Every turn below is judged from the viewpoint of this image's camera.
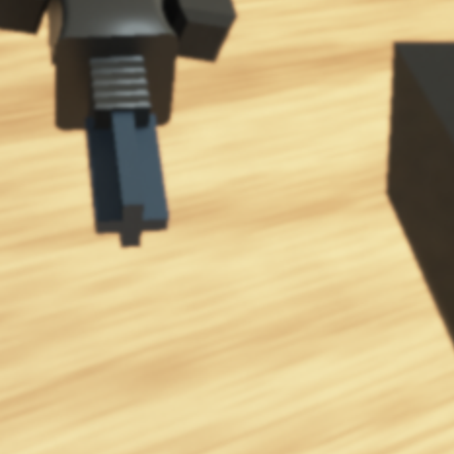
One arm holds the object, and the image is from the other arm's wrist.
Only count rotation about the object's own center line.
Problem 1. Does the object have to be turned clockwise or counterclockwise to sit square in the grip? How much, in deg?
16° clockwise

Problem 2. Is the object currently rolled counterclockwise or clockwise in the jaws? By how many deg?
16° counterclockwise

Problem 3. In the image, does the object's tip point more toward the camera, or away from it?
toward
